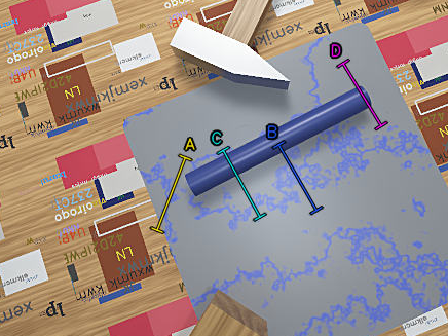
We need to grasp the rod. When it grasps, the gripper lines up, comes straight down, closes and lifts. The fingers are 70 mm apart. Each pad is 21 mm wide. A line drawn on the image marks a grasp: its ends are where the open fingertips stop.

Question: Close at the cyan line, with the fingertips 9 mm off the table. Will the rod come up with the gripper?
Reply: Yes.
